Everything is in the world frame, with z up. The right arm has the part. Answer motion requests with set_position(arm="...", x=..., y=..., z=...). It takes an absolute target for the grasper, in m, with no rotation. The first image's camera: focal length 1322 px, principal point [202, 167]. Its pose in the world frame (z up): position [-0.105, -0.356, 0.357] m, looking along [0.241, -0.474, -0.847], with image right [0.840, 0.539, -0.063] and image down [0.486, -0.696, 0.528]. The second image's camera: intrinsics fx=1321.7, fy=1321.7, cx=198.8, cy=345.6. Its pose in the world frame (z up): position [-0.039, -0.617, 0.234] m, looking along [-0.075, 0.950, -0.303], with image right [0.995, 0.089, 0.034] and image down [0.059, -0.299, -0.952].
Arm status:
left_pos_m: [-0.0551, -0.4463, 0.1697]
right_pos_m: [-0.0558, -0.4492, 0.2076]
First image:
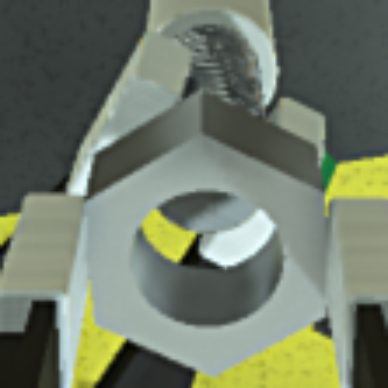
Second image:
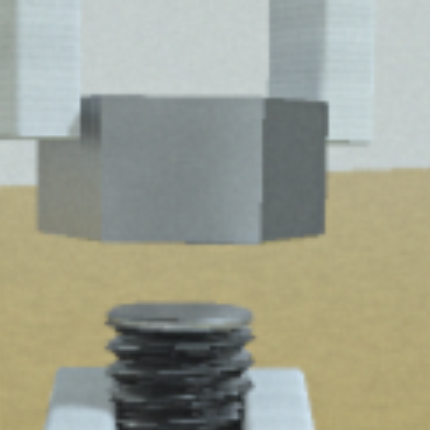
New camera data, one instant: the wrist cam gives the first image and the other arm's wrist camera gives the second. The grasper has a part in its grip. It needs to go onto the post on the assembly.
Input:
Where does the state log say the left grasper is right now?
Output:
[-0.0551, -0.4463, 0.1697]
